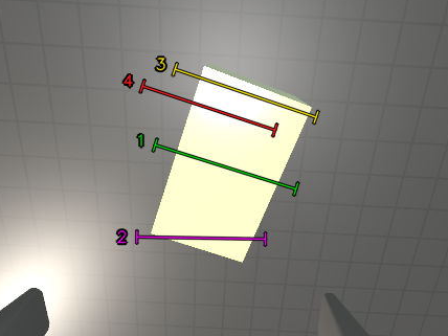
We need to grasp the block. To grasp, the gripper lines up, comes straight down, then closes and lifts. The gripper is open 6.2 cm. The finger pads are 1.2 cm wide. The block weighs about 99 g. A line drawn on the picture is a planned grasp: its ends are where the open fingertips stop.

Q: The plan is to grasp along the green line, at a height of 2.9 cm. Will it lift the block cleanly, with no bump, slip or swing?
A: Yes.
